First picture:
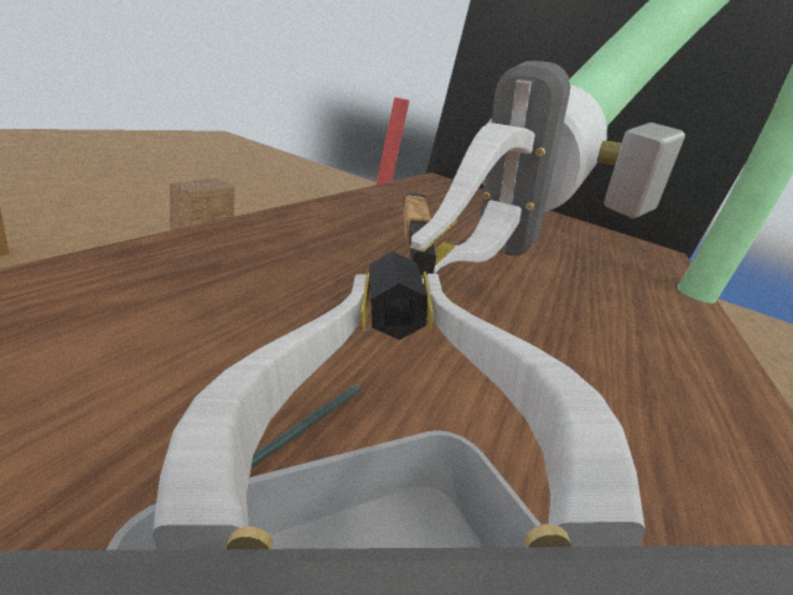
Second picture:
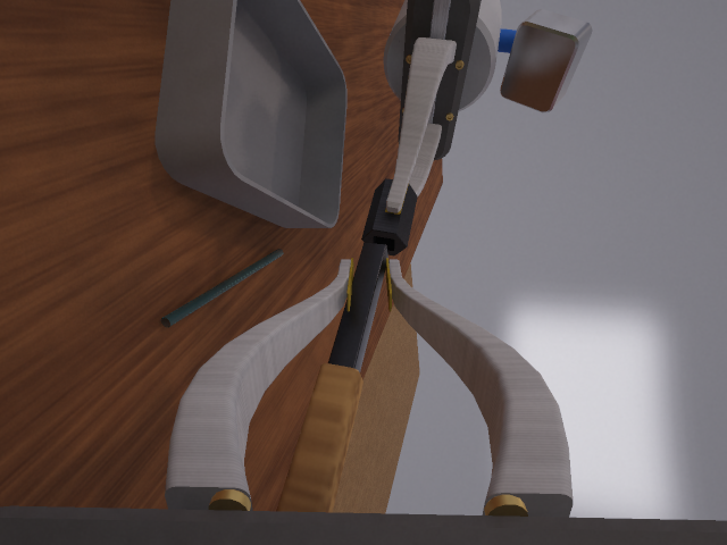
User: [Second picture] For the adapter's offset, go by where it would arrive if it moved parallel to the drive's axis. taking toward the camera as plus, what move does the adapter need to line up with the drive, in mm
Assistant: +13 mm

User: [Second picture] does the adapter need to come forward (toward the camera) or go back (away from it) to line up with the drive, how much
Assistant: forward, 13 mm

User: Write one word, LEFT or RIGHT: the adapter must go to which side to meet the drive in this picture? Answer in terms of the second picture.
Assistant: LEFT

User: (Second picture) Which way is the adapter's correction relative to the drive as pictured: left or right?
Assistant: Left

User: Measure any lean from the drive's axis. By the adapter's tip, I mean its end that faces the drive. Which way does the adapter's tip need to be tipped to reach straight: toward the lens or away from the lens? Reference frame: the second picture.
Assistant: Toward the lens, by 4°.
